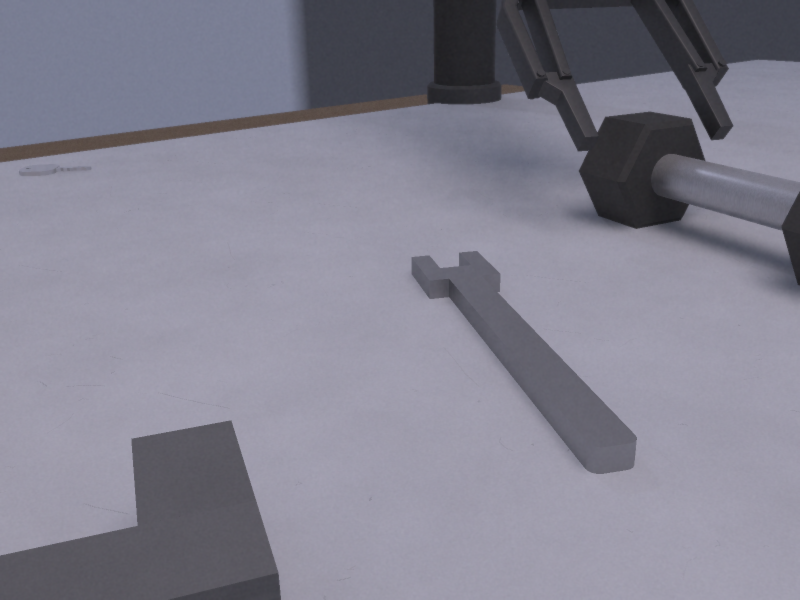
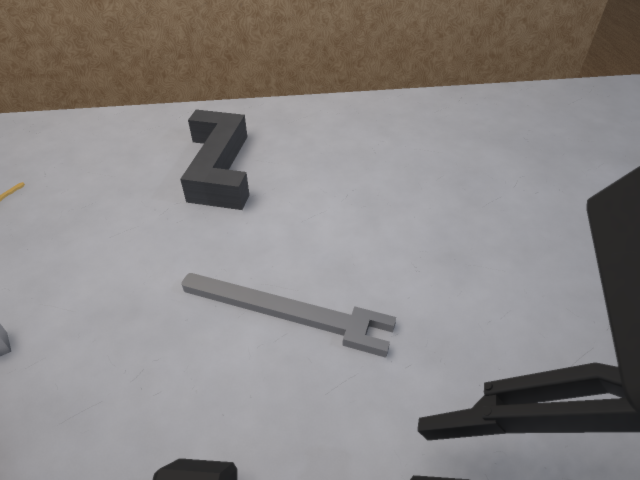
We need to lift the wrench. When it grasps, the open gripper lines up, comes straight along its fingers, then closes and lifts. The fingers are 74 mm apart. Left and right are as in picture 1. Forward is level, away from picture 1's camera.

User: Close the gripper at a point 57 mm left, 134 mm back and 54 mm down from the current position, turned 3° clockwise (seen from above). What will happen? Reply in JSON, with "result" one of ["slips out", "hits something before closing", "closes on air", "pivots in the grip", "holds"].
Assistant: {"result": "hits something before closing"}
